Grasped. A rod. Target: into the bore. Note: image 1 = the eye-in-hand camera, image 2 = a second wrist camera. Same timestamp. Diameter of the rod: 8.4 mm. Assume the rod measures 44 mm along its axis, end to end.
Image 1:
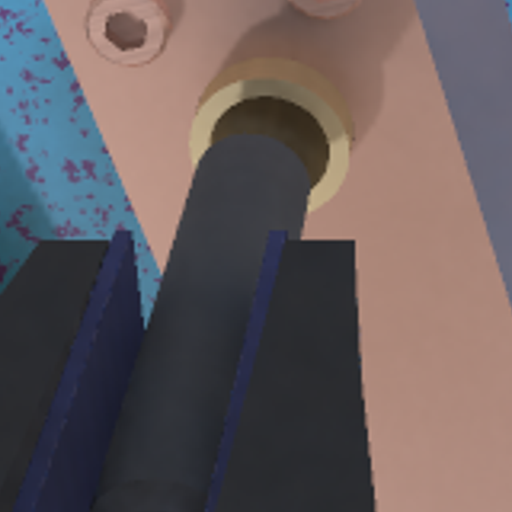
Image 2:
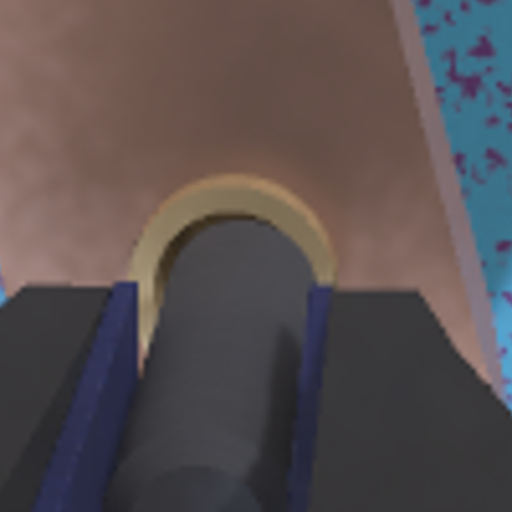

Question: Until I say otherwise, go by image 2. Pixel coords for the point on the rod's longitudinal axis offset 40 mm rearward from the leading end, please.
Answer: [202, 507]
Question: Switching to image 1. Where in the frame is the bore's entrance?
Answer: [269, 150]
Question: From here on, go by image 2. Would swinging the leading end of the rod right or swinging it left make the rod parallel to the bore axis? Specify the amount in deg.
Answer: 0°
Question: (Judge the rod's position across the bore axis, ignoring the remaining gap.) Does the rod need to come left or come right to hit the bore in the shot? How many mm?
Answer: Left, 0.8 mm
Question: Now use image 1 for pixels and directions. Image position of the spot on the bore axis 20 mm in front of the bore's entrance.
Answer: [236, 295]
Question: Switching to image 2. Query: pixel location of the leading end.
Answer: [243, 290]
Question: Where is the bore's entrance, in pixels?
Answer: [231, 290]
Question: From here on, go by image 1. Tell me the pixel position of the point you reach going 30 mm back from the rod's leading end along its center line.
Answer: [194, 410]
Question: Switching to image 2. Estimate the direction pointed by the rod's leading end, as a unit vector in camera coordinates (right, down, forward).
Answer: [0.06, -0.01, 1.00]
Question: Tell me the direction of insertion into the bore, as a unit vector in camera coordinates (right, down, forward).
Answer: [0.06, 0.02, 1.00]
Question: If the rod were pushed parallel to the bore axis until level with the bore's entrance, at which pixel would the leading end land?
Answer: [246, 279]
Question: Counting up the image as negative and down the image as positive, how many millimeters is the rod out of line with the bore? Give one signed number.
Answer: -0.6 mm
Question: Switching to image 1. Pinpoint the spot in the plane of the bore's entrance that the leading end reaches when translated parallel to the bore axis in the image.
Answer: [258, 157]
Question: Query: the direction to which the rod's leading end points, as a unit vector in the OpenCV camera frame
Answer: [0.00, -0.54, 0.84]
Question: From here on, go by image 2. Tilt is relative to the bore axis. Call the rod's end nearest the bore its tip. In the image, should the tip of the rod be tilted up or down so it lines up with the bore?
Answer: down
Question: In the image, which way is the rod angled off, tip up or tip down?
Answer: Tip up
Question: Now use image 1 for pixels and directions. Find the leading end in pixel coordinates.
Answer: [254, 177]
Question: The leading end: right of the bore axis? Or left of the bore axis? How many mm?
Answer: left, 0.6 mm
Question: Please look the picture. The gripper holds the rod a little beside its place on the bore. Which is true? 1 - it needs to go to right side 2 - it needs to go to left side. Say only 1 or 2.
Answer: 1
